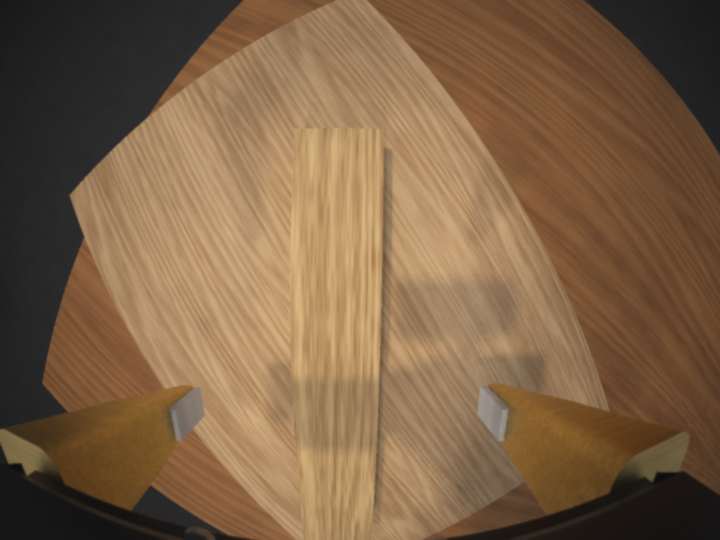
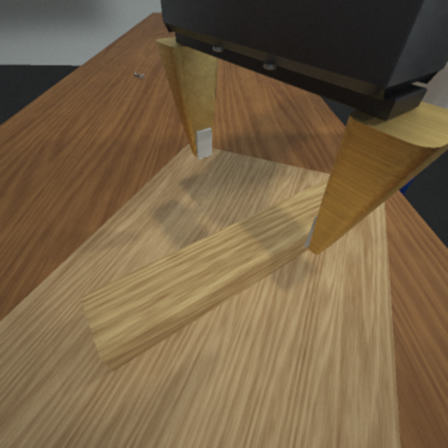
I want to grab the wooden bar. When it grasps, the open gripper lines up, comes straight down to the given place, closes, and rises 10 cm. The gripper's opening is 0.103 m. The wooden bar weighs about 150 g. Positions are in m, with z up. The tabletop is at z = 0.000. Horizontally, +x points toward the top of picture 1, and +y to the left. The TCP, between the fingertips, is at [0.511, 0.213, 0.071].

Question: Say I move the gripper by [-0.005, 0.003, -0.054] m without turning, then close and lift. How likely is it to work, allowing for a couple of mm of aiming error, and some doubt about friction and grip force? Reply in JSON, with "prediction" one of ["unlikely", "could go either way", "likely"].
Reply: {"prediction": "likely"}

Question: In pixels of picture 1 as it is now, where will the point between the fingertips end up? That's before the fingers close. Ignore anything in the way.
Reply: [336, 371]

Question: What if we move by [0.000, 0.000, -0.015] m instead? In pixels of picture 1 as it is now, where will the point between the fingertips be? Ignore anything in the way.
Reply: [339, 392]

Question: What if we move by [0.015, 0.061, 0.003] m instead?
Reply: [171, 362]

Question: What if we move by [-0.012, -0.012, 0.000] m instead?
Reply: [371, 436]

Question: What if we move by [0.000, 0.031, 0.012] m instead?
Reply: [244, 419]
